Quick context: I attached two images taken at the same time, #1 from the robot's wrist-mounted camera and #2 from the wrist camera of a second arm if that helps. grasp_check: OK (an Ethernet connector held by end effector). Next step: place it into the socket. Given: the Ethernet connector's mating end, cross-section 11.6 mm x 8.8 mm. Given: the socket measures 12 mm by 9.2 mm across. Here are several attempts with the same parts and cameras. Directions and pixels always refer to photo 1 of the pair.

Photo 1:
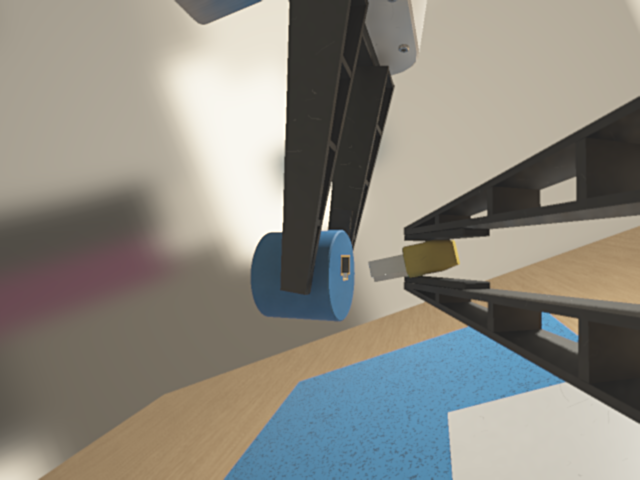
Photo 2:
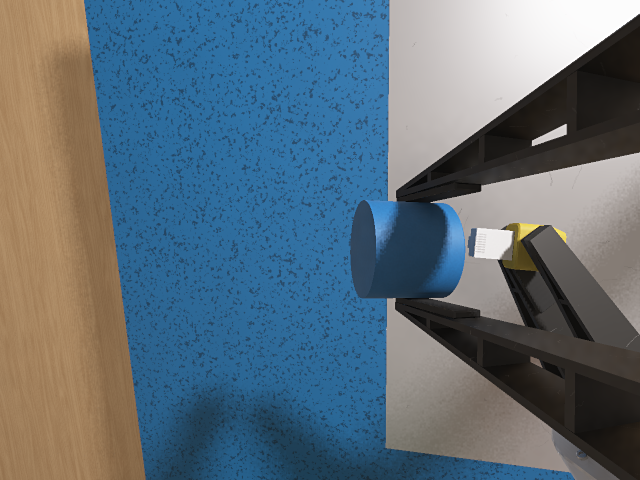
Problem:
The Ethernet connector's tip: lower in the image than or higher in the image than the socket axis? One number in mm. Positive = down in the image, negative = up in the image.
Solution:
1.6
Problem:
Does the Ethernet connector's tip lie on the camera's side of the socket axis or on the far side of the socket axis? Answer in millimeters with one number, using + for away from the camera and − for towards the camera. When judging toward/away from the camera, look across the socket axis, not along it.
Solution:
0.5
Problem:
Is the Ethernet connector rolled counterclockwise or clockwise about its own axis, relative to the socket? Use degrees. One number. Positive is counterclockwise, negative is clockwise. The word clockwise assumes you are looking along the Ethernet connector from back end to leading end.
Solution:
0
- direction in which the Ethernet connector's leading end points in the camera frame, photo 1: [-0.90, 0.21, 0.38]

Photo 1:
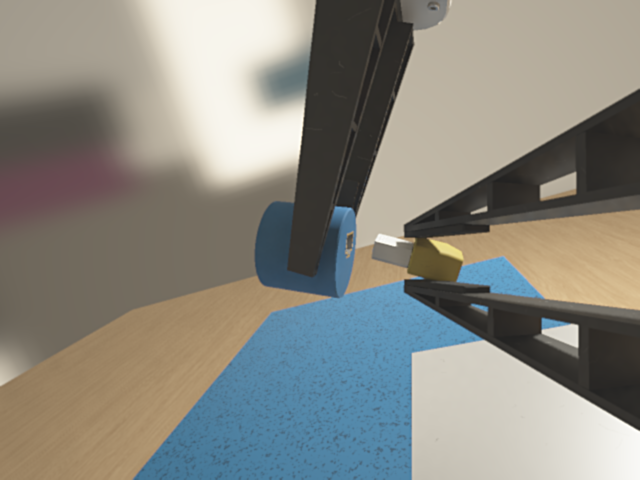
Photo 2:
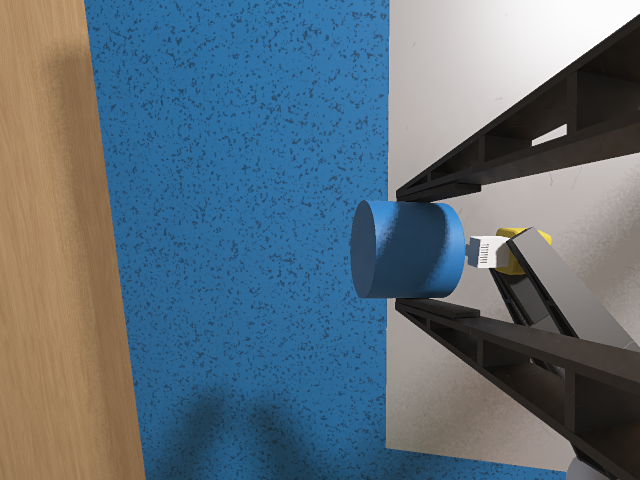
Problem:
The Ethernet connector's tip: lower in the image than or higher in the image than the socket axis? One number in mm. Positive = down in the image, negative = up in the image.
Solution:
-0.3
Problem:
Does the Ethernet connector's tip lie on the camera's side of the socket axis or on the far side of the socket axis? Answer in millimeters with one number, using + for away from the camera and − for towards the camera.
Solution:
-3.5
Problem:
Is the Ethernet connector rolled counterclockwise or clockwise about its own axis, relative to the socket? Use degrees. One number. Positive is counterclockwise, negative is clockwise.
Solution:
8
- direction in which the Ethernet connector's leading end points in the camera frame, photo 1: [-0.95, -0.25, 0.20]

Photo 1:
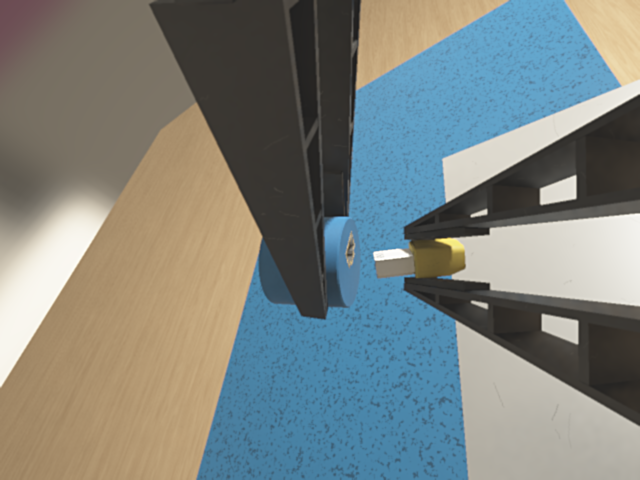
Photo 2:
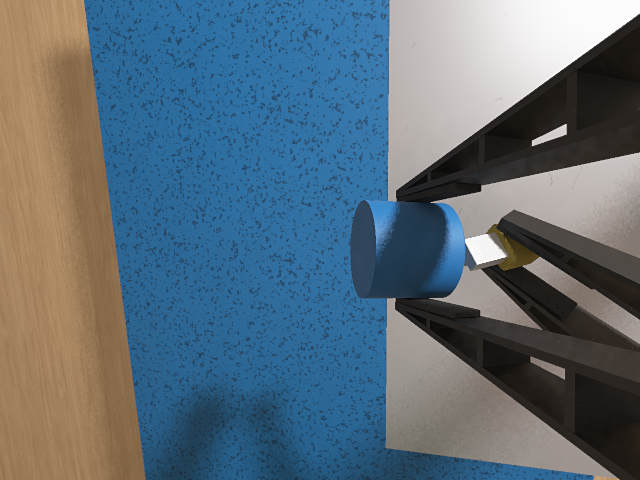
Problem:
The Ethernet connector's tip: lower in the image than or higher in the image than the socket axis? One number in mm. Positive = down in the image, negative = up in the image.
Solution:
5.8
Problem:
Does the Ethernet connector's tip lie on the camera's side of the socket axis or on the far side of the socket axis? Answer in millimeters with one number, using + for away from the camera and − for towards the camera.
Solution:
-1.1
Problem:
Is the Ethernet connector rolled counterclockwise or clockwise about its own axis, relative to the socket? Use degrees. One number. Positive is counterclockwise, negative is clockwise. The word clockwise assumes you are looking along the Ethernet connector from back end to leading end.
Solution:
-32
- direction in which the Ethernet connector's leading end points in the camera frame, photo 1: [-0.99, 0.12, 0.11]
